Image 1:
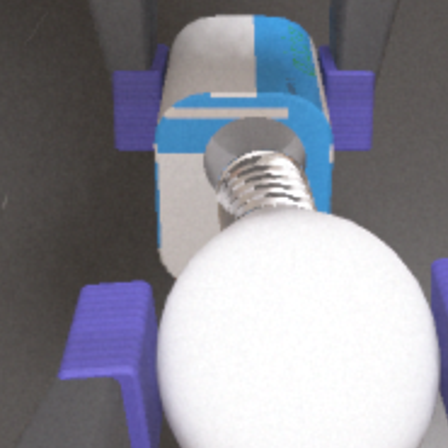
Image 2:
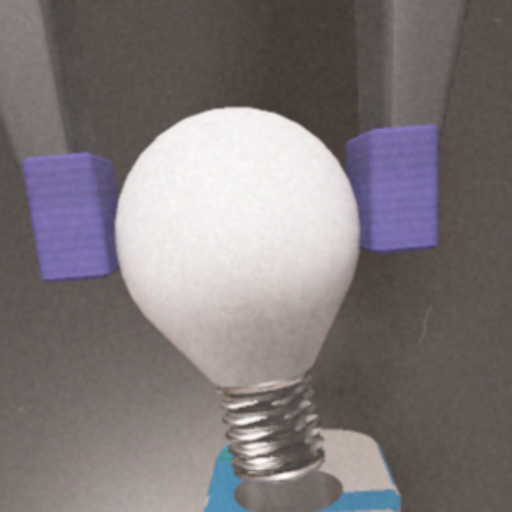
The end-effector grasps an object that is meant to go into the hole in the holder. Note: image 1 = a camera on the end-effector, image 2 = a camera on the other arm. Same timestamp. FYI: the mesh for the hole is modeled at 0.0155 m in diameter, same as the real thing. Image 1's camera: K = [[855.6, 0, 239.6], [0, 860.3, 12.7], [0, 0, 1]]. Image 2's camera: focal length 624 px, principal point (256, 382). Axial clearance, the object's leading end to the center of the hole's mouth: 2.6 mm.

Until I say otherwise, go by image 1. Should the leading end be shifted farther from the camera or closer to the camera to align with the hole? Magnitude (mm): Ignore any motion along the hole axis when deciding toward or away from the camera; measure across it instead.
Closer, 2.6 mm

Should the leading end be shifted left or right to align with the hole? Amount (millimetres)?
Left, 0.9 mm

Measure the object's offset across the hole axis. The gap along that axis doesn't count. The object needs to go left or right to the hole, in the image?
Left

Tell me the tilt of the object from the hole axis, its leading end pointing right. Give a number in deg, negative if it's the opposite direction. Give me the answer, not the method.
-6

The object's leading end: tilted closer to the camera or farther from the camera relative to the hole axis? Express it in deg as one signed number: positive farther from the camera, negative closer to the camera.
-3

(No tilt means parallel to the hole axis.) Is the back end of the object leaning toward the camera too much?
No
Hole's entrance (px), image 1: (254, 162)
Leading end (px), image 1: (261, 186)
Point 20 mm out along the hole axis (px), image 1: (257, 243)
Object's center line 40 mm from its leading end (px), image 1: (307, 408)
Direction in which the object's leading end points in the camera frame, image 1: [-0.10, -0.40, 0.91]
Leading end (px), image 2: (280, 466)
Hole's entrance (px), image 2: (288, 490)
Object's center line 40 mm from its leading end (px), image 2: (227, 181)
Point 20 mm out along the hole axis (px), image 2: (278, 352)
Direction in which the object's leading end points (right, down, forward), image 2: [0.18, 0.96, 0.21]
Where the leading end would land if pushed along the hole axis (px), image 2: (281, 482)
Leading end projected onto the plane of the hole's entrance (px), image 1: (261, 177)

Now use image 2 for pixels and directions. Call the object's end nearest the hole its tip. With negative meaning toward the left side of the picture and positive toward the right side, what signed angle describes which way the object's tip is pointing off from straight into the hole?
+6°

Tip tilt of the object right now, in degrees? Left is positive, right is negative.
-6°
